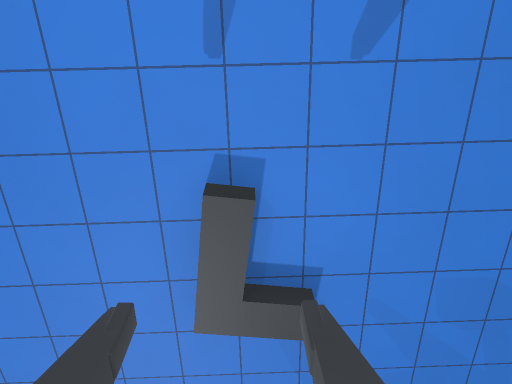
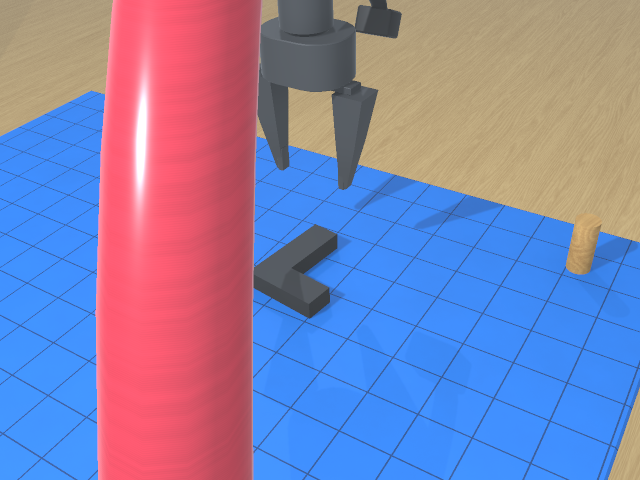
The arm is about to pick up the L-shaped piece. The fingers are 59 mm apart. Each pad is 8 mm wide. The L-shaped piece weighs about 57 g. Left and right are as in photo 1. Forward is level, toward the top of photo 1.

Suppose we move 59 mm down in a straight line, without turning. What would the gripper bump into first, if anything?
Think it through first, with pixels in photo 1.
Path of the gripper's tip: (218, 312) to (226, 230)
Height above the table: 83 mm to 24 mm
Nothing is in the way.
Answer: Nothing
